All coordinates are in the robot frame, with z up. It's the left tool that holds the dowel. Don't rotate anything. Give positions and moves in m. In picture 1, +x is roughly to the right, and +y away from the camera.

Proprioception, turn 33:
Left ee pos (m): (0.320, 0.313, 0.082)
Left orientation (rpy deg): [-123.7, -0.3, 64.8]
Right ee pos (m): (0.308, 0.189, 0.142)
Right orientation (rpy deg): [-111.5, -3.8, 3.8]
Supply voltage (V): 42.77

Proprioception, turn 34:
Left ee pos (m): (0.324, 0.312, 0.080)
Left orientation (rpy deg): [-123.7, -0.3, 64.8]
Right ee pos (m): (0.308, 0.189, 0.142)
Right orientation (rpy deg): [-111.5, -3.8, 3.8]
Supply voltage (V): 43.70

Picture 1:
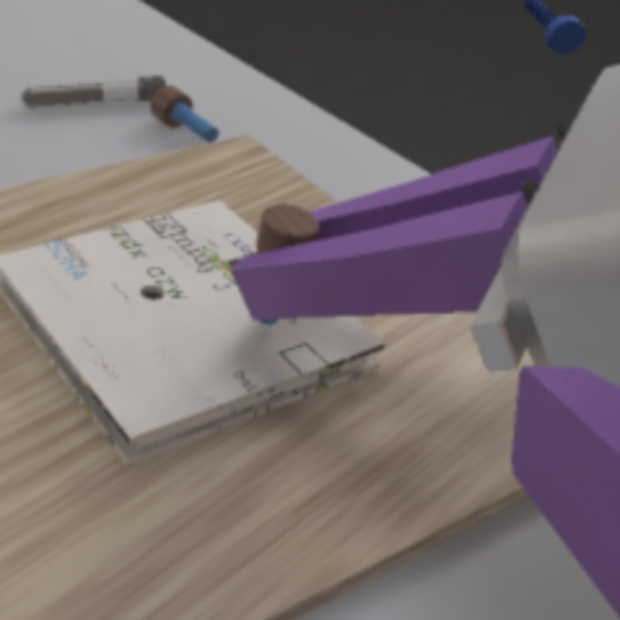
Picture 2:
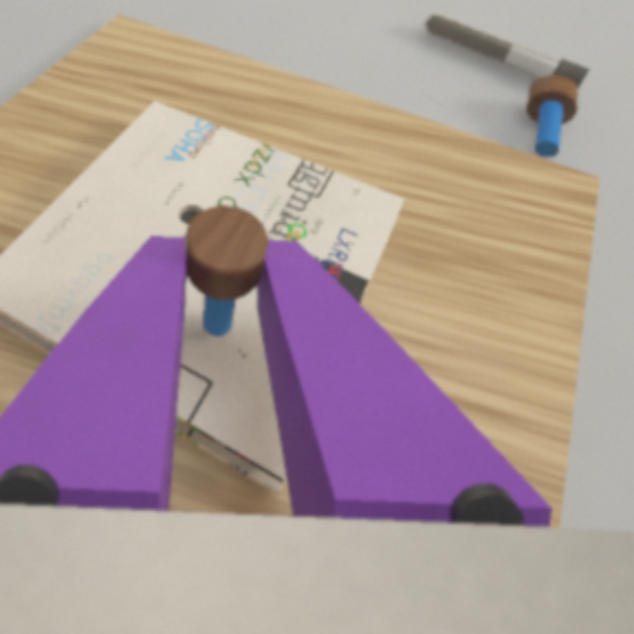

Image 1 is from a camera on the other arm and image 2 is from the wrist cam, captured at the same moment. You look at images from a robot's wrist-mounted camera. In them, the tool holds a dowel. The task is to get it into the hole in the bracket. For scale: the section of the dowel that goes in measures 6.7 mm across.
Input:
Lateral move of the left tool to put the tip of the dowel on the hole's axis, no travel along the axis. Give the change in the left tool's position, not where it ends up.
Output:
(-0.032, 0.008, 0.000)
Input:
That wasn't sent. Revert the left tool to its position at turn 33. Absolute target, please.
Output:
(0.320, 0.313, 0.082)
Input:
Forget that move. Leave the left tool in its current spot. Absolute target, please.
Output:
(0.324, 0.312, 0.080)
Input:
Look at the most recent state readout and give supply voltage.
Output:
43.70 V
